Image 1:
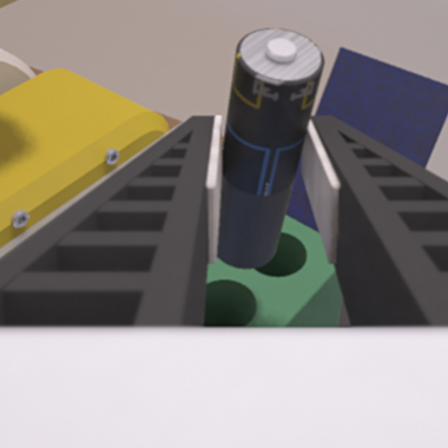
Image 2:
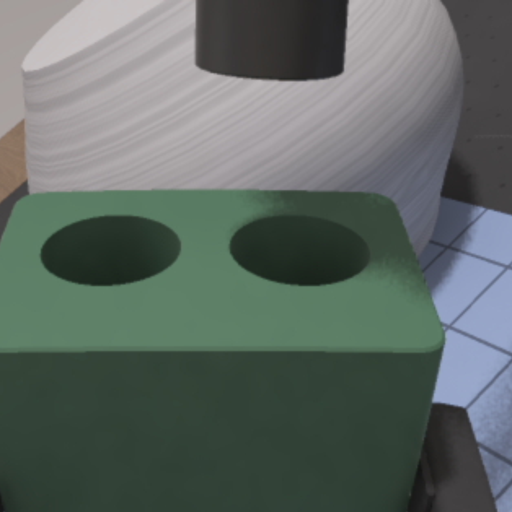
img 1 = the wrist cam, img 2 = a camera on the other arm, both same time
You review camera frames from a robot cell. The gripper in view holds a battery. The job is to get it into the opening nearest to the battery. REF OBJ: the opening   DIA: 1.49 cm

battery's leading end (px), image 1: (243, 241)
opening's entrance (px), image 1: (224, 305)
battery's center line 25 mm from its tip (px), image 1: (259, 160)
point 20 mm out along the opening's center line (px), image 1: (223, 243)
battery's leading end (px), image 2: (269, 69)
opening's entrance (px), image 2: (299, 248)
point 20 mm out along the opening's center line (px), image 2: (311, 67)
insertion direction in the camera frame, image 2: [0.00, 0.73, 0.68]
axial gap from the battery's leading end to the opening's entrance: 18.9 mm
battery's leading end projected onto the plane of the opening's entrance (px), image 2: (262, 236)
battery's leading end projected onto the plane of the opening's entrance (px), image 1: (242, 299)
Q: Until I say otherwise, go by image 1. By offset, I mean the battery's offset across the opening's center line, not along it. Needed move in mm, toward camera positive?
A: 1.4 mm
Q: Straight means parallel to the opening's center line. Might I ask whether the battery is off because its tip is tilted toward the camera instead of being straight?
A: No
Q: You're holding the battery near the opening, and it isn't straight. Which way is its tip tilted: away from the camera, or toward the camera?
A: away
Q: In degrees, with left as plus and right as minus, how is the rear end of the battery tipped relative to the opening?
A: -6°
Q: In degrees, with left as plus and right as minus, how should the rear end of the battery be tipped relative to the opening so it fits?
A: +6°
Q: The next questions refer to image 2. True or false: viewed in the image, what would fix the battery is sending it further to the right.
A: True
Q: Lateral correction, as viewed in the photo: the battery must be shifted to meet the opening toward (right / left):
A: Right
